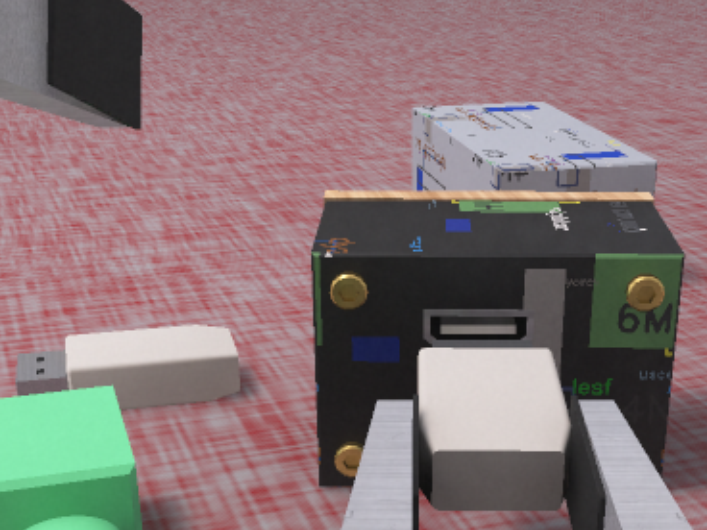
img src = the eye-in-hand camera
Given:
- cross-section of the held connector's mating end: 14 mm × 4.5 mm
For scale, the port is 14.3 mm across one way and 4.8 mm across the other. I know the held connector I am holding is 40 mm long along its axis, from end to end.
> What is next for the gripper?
It's lined up and straight, so push it straight in.
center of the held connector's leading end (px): (481, 354)
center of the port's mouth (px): (478, 331)
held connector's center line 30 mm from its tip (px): (492, 444)
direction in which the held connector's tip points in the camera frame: [0.01, -0.44, 0.90]
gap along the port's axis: 9.4 mm
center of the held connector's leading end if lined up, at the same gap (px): (480, 354)
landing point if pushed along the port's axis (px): (478, 331)
